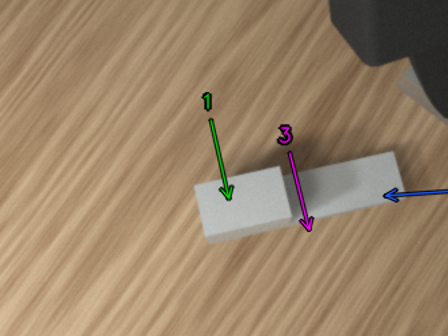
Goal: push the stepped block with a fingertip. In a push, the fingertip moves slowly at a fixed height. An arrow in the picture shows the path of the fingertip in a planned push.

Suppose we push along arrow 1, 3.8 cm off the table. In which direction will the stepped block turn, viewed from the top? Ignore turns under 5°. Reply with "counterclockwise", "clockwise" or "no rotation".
counterclockwise
